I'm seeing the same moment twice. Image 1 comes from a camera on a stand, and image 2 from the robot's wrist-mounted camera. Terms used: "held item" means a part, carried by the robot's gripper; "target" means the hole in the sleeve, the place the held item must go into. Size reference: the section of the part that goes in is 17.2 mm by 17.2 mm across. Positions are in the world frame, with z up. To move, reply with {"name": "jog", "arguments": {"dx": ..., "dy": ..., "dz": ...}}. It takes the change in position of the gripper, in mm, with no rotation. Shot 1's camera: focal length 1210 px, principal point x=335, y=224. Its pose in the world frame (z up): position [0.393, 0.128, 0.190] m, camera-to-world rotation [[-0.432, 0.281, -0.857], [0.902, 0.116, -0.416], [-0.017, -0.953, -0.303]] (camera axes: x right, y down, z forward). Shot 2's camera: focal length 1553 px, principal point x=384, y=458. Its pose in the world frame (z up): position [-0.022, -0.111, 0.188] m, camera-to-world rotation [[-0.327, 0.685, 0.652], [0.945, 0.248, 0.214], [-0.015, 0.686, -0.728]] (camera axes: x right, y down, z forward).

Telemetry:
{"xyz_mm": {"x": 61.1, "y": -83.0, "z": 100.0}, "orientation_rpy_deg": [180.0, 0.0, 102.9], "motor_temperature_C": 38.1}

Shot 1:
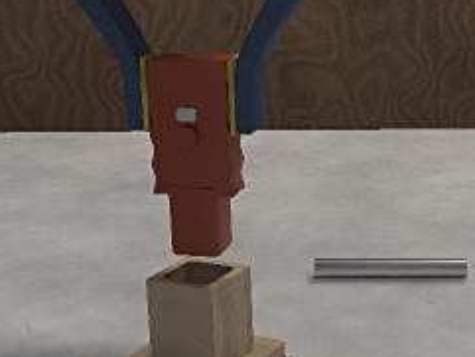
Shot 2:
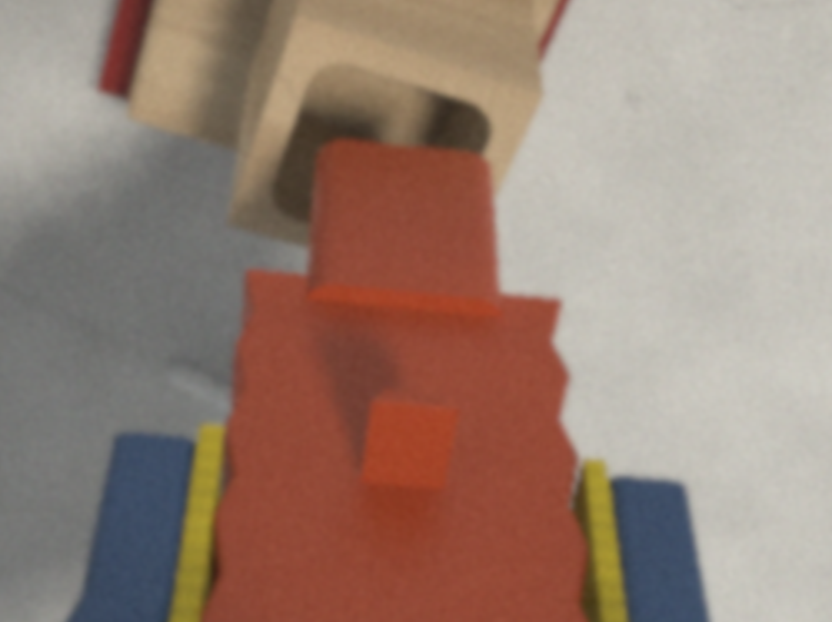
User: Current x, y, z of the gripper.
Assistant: {"x": 61.1, "y": -83.0, "z": 100.0}
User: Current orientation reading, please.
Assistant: [180.0, 0.0, 102.9]
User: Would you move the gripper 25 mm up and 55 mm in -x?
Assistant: {"name": "jog", "arguments": {"dx": -55.0, "dy": 0.0, "dz": 25.0}}
